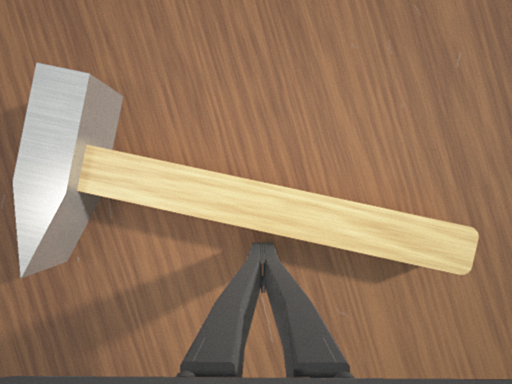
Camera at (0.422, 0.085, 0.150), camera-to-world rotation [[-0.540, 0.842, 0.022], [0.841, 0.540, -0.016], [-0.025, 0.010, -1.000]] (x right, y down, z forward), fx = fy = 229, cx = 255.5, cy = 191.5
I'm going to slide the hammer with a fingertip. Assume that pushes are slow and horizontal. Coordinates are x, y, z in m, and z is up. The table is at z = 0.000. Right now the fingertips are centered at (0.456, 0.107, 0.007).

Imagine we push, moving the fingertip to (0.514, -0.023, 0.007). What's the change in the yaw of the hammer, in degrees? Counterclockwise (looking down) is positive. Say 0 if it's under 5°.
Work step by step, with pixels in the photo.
The push goes from (262, 255) to (41, 219).
In the photo, it goes mostly left.
The center of mass is at (92, 162). Projected to the push's height, it's at (101, 164).
The push's line passes below the center of mass.
Pushing left, below the center of mass, turns it clockwise.
Answer: -27
